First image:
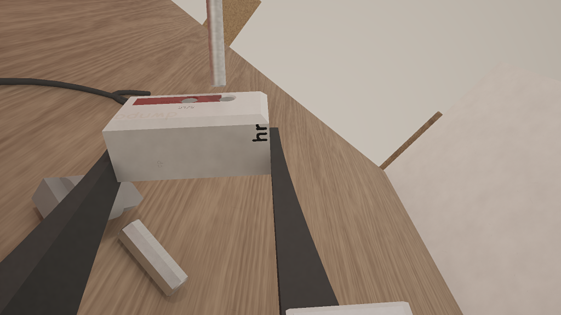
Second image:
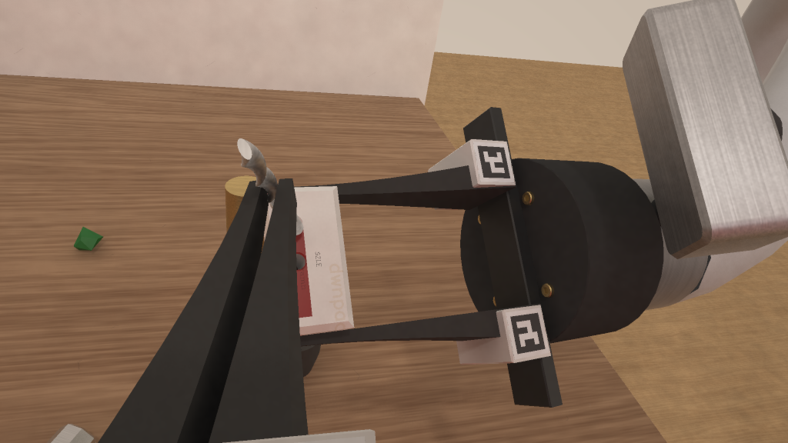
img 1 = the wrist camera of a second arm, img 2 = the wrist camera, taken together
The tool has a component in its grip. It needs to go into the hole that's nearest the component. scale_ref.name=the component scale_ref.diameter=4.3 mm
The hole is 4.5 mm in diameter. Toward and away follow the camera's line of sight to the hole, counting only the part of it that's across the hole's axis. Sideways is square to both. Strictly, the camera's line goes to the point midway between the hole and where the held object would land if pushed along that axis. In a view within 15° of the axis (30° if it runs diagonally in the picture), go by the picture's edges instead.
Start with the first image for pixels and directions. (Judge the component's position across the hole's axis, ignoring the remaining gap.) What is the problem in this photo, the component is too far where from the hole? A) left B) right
A

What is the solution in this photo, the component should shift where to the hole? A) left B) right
B

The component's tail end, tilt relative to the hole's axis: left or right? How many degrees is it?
Right, 4 deg

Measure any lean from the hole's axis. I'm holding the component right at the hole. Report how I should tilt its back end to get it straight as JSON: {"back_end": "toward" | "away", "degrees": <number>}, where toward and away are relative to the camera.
{"back_end": "toward", "degrees": 17}

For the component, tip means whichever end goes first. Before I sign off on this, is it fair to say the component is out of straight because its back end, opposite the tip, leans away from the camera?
Yes
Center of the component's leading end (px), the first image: (218, 86)
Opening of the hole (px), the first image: (226, 98)
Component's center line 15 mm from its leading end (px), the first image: (215, 30)
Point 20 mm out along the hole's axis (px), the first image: (219, 25)
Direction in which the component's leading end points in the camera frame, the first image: [0.01, 0.97, 0.22]
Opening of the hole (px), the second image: (293, 224)
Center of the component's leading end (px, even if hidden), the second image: (295, 228)
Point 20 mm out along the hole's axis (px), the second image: (306, 203)
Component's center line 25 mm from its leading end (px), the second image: (278, 201)
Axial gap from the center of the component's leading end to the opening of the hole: 3.5 mm
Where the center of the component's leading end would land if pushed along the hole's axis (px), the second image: (293, 231)
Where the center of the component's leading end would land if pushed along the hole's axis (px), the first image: (219, 98)

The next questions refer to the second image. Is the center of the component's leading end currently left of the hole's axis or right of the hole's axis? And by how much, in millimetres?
Right, 1.1 mm

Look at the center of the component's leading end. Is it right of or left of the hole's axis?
Right
